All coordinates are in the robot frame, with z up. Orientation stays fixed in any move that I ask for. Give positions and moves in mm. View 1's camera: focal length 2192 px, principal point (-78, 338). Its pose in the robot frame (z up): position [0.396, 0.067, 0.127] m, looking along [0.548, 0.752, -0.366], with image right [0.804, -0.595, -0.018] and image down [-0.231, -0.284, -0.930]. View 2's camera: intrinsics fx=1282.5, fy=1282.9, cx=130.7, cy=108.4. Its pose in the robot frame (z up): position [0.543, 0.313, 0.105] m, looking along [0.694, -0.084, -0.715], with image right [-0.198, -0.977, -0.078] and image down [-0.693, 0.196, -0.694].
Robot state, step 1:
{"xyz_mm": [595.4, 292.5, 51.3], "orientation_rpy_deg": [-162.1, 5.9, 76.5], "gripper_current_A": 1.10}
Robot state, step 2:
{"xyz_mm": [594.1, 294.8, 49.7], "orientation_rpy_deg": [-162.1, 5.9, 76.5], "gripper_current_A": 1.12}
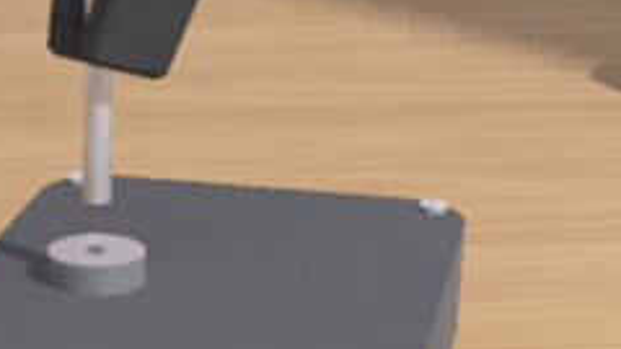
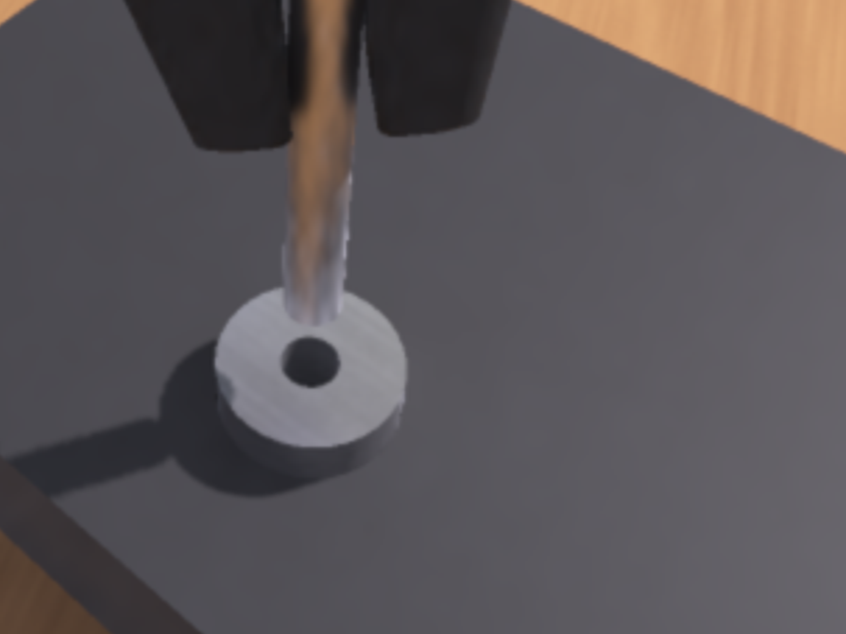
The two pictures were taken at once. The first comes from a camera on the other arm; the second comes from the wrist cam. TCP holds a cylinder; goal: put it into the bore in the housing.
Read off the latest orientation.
[-162.1, 5.9, 76.5]
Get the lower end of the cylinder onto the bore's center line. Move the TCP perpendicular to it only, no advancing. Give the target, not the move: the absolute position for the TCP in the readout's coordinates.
[594.1, 294.8, 49.7]
